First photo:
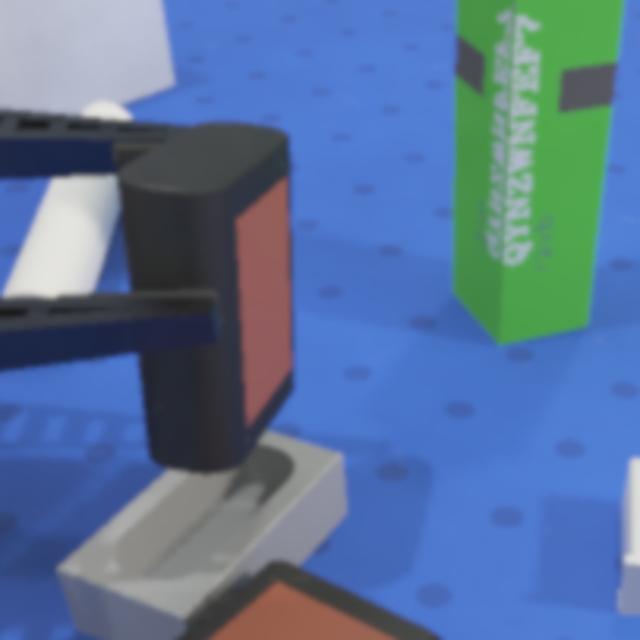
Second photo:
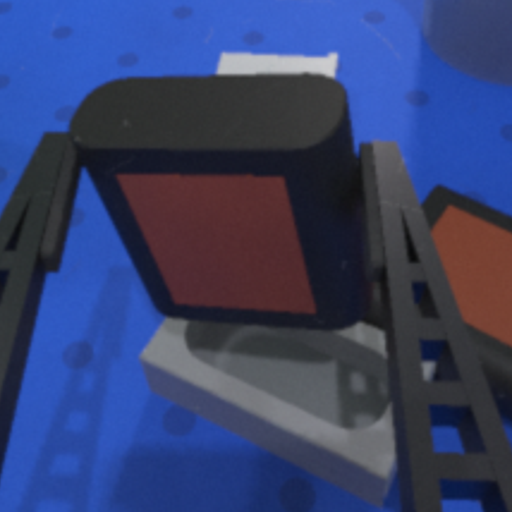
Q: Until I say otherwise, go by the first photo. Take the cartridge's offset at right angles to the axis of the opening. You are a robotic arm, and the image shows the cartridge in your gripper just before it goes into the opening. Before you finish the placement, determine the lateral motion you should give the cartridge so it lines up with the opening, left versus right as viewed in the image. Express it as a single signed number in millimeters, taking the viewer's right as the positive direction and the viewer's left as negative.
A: -5 mm

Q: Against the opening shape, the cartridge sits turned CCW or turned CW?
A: CCW

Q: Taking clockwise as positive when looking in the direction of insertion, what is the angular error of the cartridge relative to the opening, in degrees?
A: -16°

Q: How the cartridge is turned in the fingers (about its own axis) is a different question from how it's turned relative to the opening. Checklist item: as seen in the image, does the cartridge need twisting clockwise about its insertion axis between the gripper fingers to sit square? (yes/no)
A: No

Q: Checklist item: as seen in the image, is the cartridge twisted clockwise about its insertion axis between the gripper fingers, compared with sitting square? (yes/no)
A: Yes

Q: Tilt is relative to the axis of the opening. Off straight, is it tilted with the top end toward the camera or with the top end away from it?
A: Top away

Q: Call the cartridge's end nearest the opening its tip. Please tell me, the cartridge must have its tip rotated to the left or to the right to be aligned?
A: To the right.

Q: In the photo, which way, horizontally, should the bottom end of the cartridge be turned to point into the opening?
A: Right

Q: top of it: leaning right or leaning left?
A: right

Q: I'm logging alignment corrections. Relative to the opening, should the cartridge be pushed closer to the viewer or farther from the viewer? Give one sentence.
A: It should be pushed closer to the viewer.
